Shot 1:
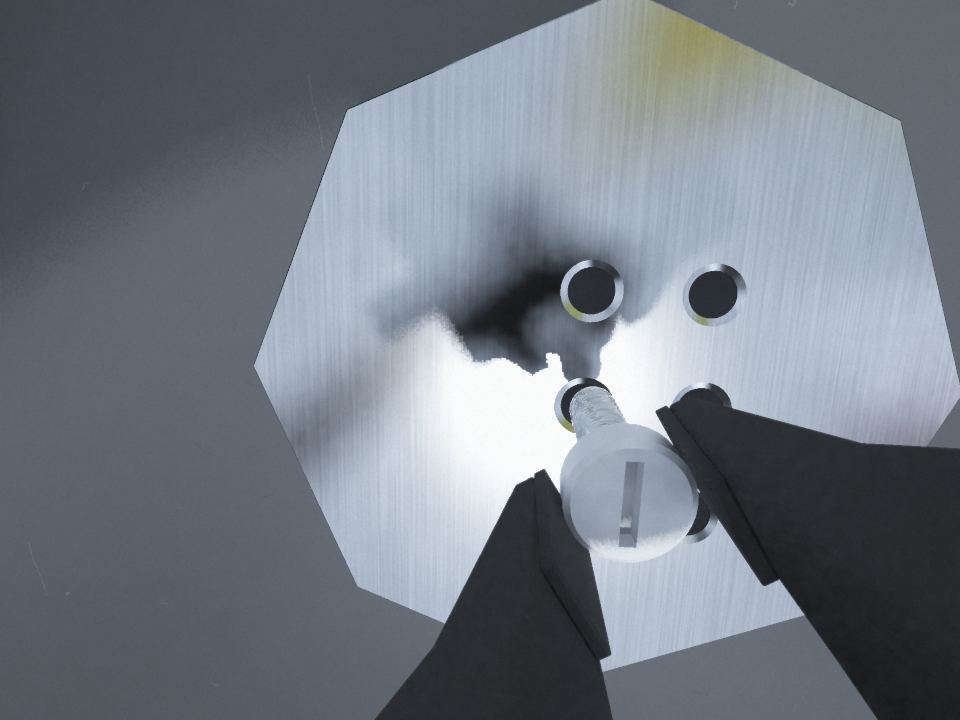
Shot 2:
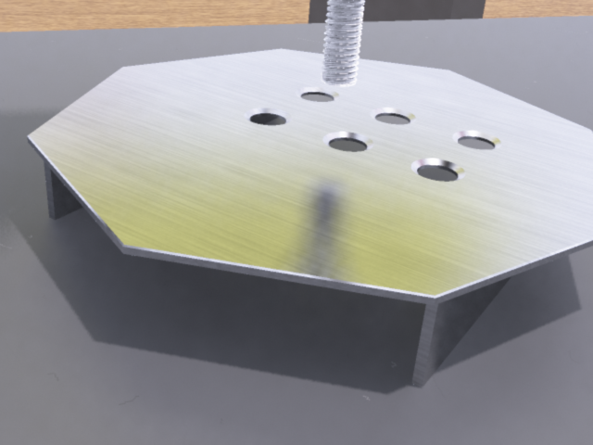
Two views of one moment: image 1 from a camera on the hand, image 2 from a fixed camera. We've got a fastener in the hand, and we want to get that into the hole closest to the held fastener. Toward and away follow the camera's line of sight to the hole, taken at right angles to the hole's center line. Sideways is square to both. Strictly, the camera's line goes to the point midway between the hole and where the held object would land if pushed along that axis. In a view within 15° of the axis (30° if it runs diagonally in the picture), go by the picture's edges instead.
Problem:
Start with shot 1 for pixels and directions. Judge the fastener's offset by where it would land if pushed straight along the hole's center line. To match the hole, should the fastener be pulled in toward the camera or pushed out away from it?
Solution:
Pushed out
